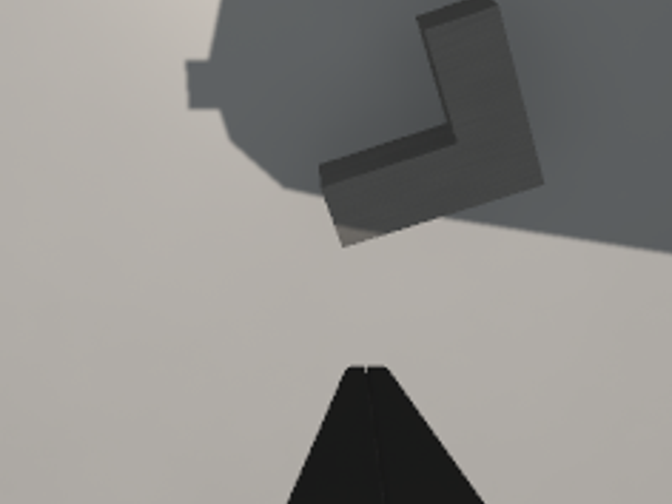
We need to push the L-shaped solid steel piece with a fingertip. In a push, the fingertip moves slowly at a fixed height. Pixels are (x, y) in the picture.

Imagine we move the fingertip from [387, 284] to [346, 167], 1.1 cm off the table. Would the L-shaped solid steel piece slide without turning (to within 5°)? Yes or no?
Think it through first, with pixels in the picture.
In the picture, it goes mostly up.
The center of mass is at [442, 137].
The push's line passes left of the center of mass.
Pushing up, left of the center of mass, turns it clockwise.
Answer: No
